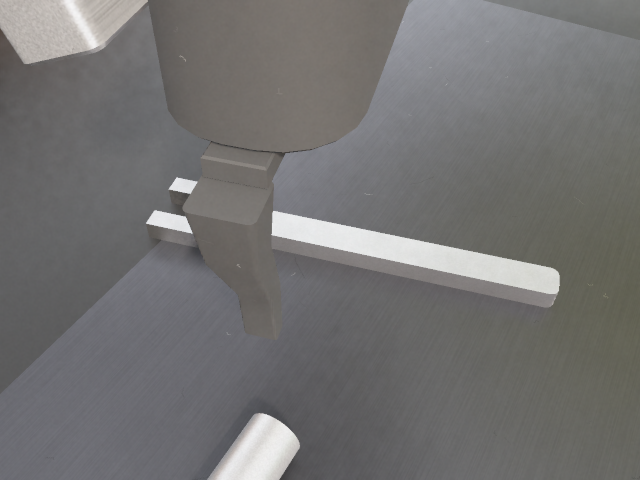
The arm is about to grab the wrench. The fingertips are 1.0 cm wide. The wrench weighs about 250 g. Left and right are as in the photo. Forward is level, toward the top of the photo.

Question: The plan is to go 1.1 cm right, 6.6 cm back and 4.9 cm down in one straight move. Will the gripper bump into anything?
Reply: No.
